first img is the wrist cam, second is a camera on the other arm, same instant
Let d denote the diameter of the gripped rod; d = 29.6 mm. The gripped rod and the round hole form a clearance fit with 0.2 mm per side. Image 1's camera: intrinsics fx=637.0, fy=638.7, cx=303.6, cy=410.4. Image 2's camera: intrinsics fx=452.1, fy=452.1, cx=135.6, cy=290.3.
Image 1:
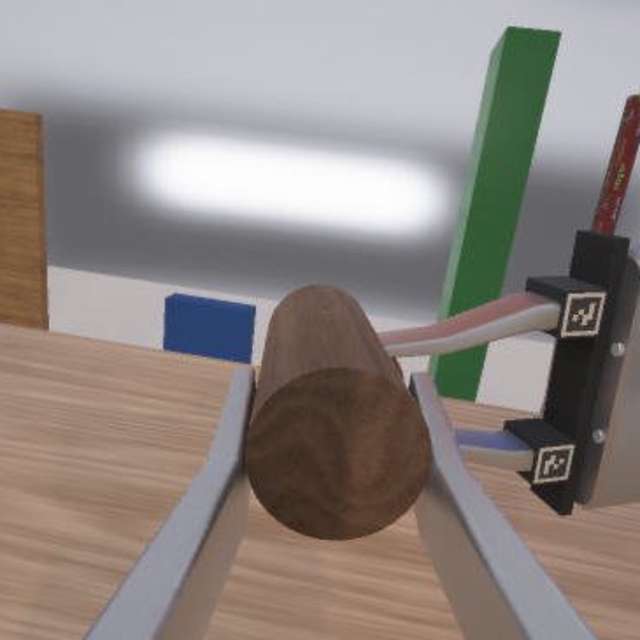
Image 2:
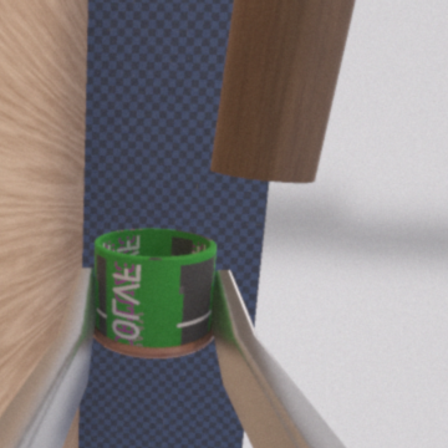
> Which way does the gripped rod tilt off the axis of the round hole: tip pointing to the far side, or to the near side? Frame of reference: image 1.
far side
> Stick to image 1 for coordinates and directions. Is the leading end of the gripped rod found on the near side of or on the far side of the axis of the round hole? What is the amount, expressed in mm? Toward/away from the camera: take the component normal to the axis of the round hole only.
near side, 33 mm
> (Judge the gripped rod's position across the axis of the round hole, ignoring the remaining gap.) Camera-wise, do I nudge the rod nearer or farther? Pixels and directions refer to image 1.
farther
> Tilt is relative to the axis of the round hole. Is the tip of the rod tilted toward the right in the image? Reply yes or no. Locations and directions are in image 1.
no
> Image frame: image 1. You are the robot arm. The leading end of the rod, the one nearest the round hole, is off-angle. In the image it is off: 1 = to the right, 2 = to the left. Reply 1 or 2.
2
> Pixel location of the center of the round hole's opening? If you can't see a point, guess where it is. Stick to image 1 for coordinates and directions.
(360, 413)
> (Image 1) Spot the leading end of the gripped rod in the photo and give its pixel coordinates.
(318, 335)
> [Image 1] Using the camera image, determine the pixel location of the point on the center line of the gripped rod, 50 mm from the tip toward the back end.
(326, 386)
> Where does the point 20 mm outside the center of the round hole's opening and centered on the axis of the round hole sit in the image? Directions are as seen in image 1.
(365, 438)
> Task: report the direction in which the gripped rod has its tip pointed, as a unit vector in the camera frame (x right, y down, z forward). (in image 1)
[-0.01, -0.33, 0.94]
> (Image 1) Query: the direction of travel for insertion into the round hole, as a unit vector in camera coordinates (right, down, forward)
[0.01, -0.39, 0.92]
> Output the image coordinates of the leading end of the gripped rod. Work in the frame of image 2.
(261, 174)
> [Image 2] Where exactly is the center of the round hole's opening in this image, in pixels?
(155, 241)
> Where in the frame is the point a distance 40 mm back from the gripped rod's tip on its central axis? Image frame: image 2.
(290, 15)
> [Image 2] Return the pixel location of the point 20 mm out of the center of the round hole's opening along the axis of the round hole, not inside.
(157, 165)
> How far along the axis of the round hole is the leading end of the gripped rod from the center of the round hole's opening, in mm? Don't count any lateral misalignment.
16 mm
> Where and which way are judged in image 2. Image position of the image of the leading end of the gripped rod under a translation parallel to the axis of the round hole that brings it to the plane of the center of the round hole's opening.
(255, 230)
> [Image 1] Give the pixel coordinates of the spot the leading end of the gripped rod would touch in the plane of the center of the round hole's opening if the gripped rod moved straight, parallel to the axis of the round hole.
(317, 321)
